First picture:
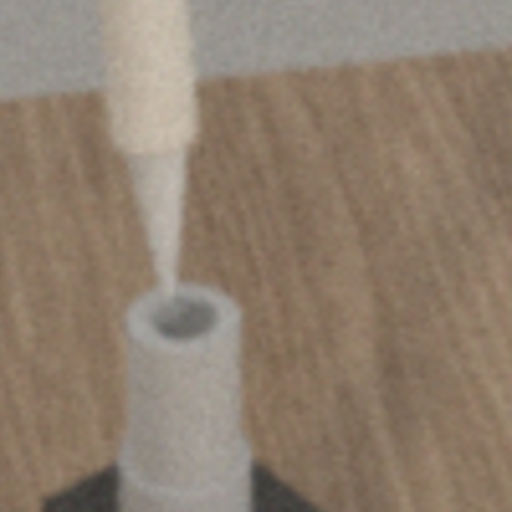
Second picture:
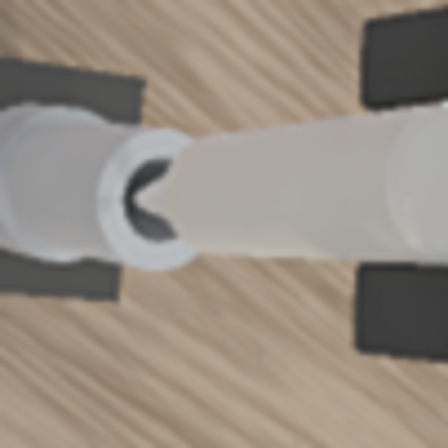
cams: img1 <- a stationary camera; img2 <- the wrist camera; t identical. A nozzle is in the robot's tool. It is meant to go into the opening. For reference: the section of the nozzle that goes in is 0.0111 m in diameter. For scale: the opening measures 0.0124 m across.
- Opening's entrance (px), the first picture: (183, 318)
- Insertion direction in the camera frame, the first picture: [0.02, 0.81, 0.59]
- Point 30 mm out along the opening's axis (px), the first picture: (181, 180)
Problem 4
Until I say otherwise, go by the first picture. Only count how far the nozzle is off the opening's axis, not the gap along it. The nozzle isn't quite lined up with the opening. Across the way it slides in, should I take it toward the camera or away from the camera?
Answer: toward
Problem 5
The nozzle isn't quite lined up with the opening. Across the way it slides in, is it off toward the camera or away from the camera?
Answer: away
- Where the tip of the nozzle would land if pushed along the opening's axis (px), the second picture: (136, 197)
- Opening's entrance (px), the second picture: (161, 200)
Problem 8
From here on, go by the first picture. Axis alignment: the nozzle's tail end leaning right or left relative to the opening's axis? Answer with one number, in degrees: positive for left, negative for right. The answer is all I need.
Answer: 4
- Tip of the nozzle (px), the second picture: (143, 198)
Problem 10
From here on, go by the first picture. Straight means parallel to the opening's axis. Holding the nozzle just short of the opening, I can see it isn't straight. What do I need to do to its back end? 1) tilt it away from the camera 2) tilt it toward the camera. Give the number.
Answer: 2
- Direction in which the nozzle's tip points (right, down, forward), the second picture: [-0.36, 0.00, 0.93]
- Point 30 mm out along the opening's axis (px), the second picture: (272, 218)
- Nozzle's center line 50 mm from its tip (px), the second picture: (275, 192)
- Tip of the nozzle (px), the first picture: (168, 298)
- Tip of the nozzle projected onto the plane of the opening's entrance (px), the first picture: (168, 307)
